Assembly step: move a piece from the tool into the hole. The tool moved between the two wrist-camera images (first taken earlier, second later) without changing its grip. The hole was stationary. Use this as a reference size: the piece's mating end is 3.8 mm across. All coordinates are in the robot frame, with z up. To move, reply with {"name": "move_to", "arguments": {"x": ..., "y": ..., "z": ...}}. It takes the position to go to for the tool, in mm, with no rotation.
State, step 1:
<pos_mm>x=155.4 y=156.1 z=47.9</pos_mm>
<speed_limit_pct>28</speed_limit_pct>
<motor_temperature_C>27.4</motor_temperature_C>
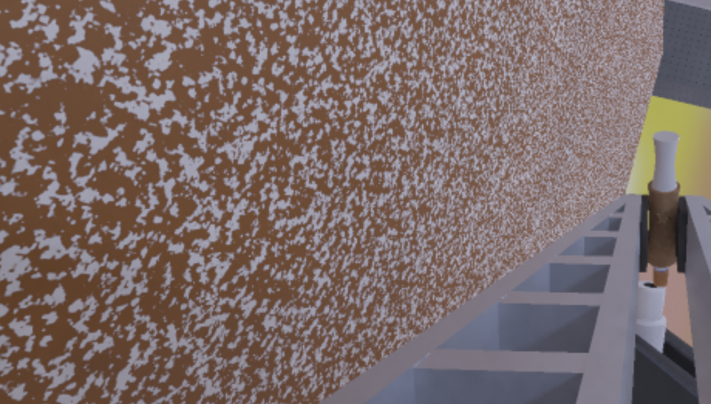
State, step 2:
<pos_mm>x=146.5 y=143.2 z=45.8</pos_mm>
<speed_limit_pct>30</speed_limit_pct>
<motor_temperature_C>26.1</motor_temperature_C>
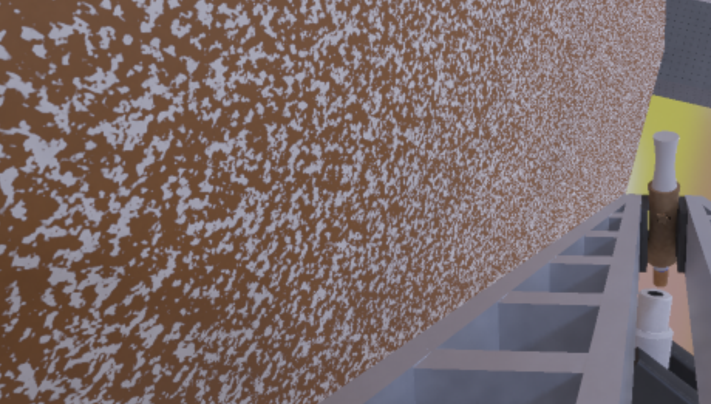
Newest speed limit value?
30%

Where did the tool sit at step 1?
x=155.4 y=156.1 z=47.9
